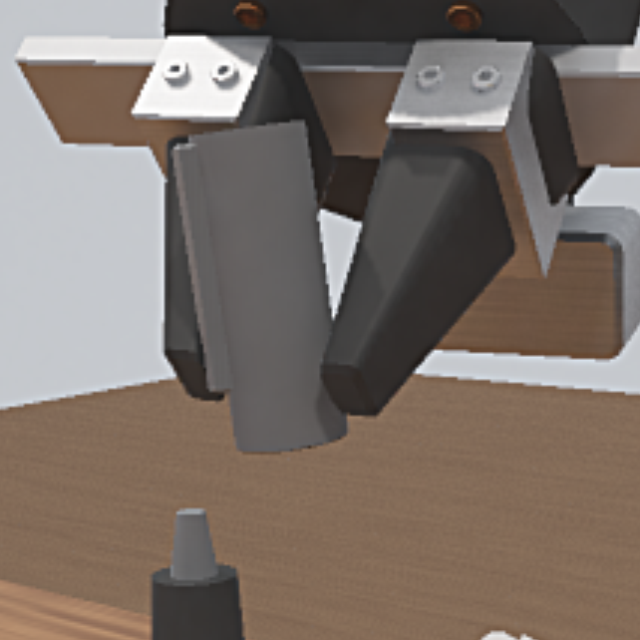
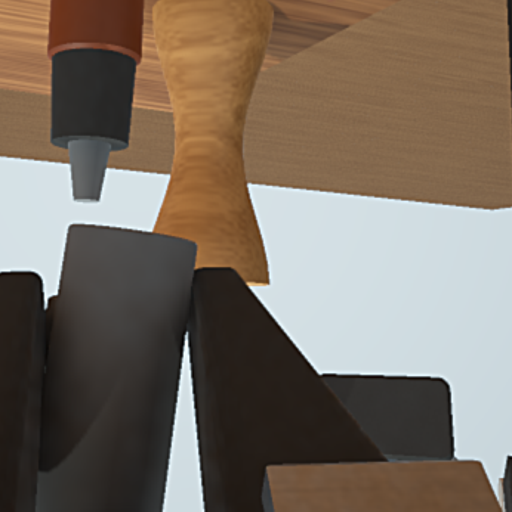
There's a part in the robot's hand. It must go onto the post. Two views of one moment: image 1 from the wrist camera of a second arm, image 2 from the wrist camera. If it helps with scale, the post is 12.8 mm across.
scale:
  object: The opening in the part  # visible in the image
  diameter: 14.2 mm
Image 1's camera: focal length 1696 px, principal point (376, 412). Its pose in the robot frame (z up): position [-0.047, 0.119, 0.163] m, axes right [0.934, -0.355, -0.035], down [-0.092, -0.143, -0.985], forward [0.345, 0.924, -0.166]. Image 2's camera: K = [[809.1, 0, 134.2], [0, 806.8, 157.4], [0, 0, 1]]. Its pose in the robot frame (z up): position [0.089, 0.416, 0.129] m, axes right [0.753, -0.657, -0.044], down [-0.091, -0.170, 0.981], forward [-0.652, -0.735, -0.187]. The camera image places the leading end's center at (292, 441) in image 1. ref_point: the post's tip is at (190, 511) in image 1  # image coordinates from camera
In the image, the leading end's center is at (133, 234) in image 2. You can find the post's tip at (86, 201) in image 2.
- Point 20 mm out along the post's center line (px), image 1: (182, 361)
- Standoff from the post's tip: 6.3 mm

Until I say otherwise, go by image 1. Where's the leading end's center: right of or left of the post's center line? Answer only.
Right
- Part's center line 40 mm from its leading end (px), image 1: (250, 155)

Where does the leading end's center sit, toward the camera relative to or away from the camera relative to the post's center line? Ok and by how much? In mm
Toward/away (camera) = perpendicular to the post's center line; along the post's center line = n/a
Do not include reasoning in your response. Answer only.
Away, 13.4 mm

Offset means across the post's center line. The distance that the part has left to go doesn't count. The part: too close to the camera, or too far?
Too far
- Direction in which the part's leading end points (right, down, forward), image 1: [0.14, 0.98, 0.15]

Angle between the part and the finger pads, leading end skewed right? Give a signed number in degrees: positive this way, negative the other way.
9
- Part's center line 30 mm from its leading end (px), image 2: (96, 489)
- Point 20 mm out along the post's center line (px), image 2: (78, 340)
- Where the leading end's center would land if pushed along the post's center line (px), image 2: (135, 183)

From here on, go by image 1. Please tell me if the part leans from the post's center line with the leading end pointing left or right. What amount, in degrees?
Right, 6°

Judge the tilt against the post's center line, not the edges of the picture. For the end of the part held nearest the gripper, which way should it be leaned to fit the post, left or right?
right

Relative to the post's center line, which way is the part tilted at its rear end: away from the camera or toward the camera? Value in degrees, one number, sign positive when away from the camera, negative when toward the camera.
1

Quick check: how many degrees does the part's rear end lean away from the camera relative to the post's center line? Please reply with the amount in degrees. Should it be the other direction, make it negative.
1
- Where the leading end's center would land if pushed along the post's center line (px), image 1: (294, 485)

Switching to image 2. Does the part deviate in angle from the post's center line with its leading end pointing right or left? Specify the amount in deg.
Right, 6°

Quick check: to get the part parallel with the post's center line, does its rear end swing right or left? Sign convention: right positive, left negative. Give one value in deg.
6
